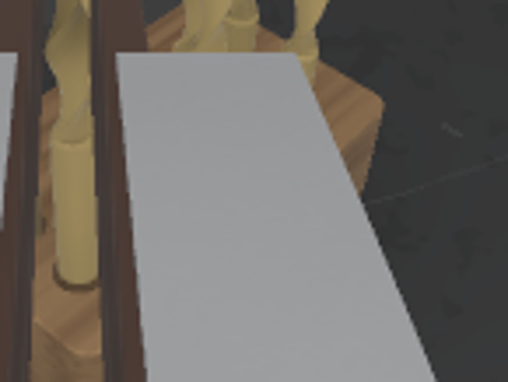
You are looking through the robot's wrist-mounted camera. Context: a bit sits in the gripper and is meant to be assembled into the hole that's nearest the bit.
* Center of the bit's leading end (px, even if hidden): (79, 269)
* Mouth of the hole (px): (78, 271)
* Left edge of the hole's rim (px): (52, 271)
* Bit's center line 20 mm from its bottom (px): (75, 179)
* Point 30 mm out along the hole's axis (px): (80, 130)
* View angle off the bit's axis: 38 degrees
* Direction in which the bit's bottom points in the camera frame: [0.03, 0.80, 0.60]
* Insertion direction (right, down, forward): [0.00, 0.81, 0.59]
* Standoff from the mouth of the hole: 2.3 mm
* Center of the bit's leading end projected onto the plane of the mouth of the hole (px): (79, 279)

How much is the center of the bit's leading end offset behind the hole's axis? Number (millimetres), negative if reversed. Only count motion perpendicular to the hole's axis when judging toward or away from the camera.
-1.5

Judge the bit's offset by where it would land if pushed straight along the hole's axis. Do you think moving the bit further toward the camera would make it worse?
Yes
